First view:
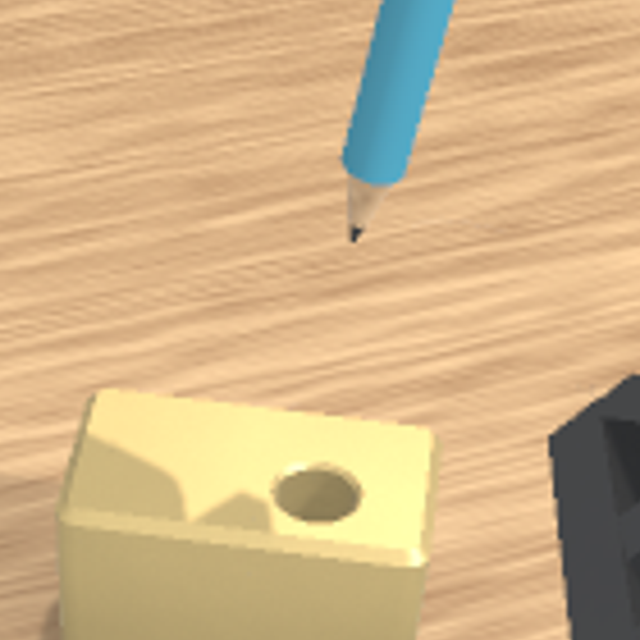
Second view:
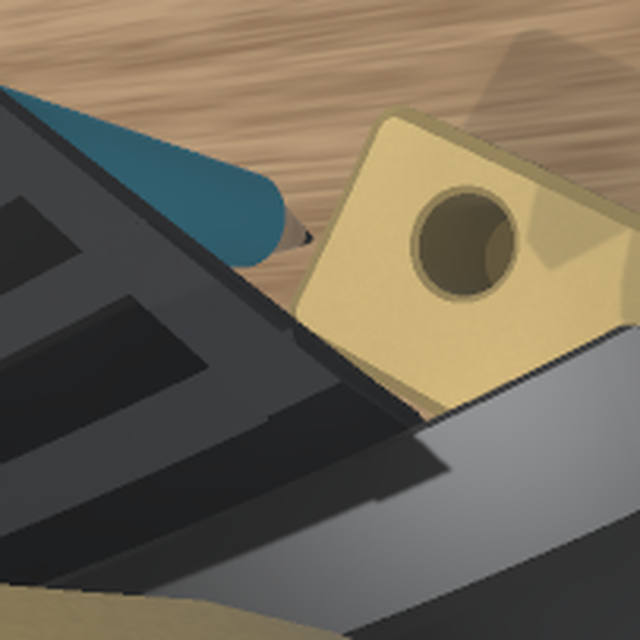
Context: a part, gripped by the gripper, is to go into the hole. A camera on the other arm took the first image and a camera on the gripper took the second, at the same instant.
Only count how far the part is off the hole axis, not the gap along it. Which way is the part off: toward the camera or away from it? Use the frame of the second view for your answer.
Away from the camera, 2.1 mm.

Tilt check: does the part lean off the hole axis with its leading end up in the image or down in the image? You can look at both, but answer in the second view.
down

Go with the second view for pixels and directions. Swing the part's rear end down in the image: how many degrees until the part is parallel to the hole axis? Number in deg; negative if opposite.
3.0

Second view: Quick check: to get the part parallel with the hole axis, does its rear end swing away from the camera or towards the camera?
towards
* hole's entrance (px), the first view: (316, 491)
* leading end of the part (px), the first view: (352, 240)
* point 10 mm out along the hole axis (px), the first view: (321, 441)
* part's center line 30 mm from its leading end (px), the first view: (407, 40)
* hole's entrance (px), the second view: (463, 244)
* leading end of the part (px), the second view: (309, 239)
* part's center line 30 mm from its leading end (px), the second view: (128, 186)
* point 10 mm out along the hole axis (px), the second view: (439, 238)
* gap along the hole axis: 43.0 mm
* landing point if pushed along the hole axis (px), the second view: (443, 262)
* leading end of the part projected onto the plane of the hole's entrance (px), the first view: (327, 479)

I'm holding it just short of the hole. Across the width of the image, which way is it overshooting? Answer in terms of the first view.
To the right.

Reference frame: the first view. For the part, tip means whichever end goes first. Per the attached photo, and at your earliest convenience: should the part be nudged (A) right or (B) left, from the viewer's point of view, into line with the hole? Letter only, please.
B
